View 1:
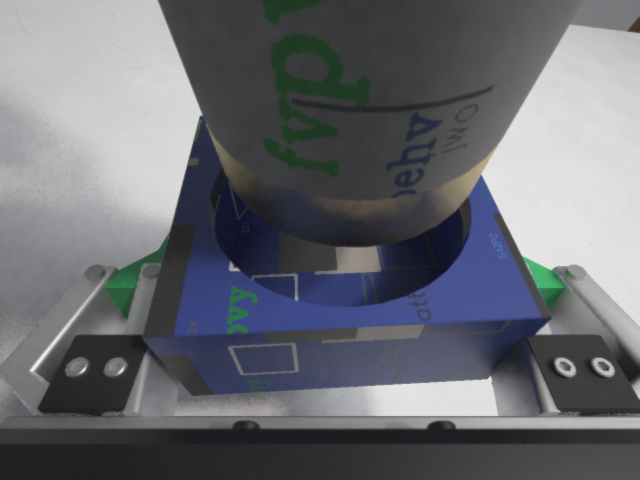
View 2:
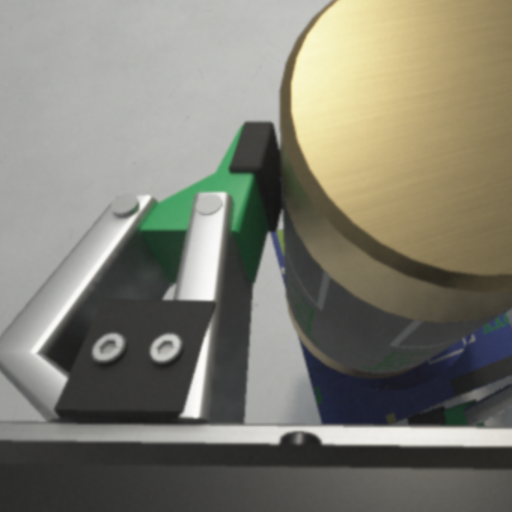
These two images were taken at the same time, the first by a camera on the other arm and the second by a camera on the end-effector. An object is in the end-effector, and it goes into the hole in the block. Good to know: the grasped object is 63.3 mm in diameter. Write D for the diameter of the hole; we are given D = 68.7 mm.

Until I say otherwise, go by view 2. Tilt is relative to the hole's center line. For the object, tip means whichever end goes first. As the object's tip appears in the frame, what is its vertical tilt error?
Tip tilted down
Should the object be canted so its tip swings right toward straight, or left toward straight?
Right
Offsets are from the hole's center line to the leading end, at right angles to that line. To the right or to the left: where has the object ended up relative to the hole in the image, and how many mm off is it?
To the left, 6.2 mm
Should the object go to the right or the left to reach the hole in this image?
The right
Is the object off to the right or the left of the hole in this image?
The left
